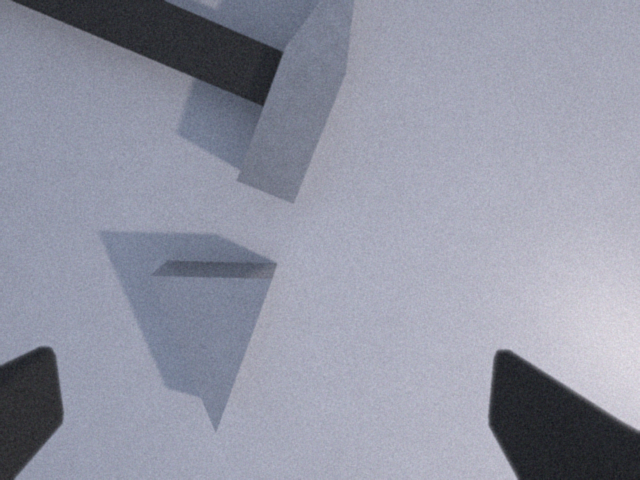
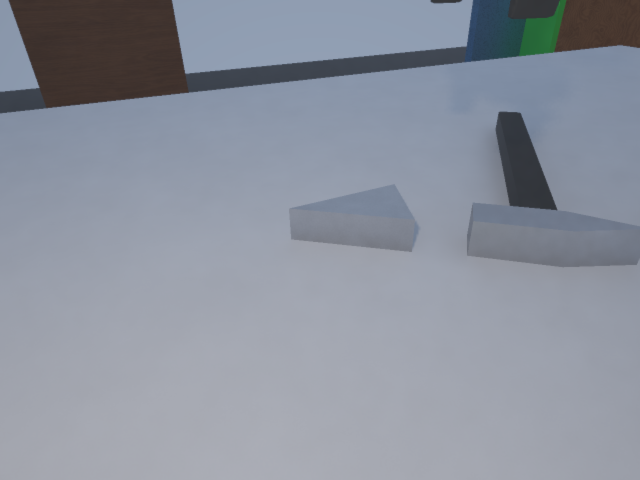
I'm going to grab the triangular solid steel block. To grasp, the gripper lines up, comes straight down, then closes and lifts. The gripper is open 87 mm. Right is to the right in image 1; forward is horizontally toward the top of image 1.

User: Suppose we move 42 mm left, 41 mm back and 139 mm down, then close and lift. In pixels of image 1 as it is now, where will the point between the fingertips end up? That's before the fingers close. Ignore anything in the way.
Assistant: [219, 311]

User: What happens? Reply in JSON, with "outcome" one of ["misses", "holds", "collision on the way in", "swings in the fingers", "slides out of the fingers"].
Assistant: {"outcome": "holds"}

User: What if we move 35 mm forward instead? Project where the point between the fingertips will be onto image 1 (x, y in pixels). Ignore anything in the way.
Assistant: [270, 217]

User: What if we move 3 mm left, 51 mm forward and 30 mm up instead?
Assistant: [210, 133]
